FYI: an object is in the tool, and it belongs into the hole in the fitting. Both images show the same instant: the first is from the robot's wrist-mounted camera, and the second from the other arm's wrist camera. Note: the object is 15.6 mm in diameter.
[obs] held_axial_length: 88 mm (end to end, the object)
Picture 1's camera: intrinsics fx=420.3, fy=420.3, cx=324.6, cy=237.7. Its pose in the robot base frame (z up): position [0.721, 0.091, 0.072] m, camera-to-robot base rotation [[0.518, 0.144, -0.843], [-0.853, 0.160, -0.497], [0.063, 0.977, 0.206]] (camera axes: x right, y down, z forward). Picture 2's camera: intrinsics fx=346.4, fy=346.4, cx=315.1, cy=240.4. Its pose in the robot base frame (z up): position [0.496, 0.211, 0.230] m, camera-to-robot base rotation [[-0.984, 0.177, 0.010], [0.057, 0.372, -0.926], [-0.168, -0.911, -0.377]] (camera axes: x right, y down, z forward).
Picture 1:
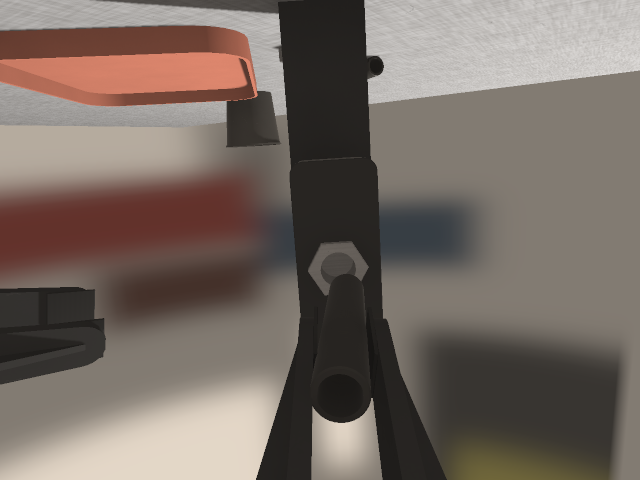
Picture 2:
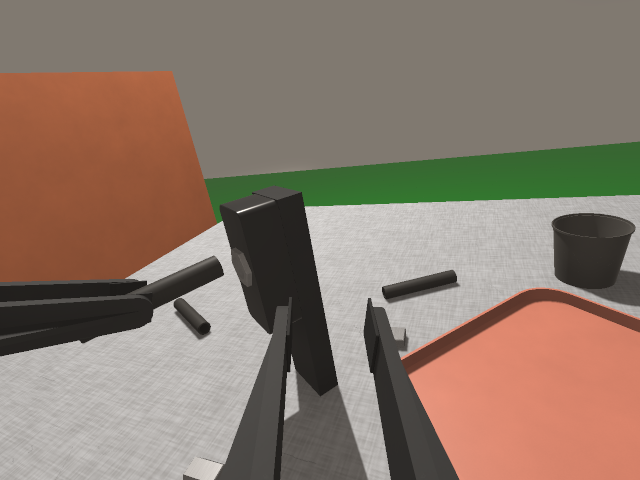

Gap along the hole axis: 13 mm
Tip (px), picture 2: (218, 265)
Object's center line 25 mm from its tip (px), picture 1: (345, 309)
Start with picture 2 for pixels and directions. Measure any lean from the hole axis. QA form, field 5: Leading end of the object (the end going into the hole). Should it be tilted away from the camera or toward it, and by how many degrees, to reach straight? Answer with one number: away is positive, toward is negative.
-4°
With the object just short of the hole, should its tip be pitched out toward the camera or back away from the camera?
Out toward the camera
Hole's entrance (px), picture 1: (338, 269)
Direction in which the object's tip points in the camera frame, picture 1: [0.07, -0.18, 0.98]
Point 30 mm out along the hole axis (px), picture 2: (197, 285)
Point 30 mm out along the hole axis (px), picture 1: (342, 289)
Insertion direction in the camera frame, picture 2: [0.82, -0.34, 0.45]
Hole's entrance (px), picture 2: (238, 268)
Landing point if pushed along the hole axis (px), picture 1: (344, 281)
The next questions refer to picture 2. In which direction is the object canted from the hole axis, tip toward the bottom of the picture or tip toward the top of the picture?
Up
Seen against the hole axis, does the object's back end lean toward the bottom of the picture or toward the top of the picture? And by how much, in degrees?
Down, 4°
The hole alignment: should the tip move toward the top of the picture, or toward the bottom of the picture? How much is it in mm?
Down, 7 mm
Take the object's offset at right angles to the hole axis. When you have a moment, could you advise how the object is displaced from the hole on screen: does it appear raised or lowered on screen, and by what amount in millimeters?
Raised, 7 mm
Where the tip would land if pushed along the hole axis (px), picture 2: (235, 259)
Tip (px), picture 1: (346, 290)
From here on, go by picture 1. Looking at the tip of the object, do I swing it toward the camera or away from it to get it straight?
Toward
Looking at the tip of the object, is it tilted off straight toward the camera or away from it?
Away
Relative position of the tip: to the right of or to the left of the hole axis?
Right
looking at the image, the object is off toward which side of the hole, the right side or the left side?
the right side
